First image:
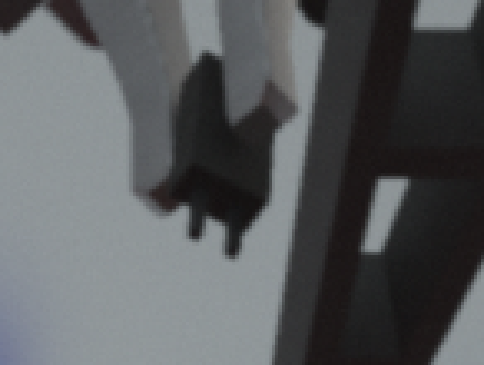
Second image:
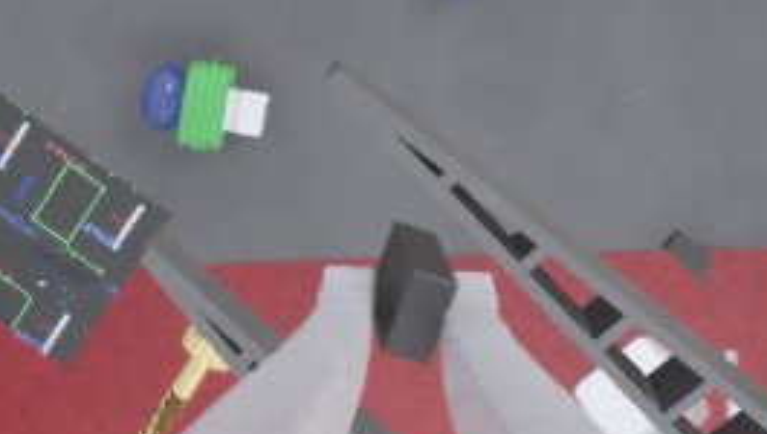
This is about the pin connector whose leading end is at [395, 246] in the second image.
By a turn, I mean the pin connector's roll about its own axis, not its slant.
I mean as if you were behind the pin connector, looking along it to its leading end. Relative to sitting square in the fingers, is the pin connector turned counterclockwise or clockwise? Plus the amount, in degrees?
18 degrees clockwise

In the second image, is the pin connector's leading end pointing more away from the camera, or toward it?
away

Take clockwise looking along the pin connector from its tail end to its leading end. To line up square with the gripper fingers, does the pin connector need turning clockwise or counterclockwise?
counterclockwise

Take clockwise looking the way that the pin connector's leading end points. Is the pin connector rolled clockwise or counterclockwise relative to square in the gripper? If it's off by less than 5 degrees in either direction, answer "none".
clockwise

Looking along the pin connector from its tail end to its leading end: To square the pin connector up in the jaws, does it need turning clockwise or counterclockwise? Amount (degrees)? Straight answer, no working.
18 degrees counterclockwise
